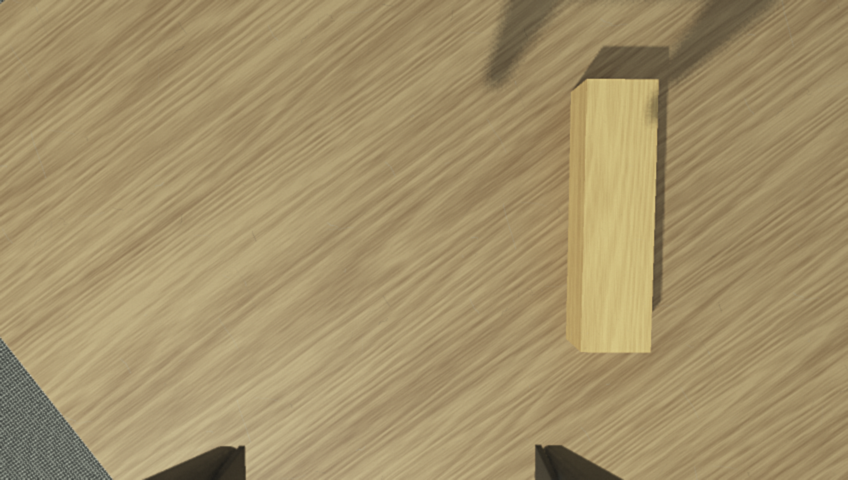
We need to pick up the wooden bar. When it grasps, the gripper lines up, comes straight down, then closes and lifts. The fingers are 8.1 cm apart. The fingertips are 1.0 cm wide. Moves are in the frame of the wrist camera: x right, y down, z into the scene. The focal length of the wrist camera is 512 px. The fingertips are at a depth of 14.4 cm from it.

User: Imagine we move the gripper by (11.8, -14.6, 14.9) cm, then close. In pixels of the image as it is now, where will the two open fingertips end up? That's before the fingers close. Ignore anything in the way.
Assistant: (542, 93) and (684, 92)

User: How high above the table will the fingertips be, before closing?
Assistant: 1.2 cm

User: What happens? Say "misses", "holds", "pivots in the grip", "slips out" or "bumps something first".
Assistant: holds

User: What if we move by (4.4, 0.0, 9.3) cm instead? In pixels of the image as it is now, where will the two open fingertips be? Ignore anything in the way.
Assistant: (410, 375) and (585, 374)

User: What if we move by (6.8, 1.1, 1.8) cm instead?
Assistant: (480, 473) and (736, 472)
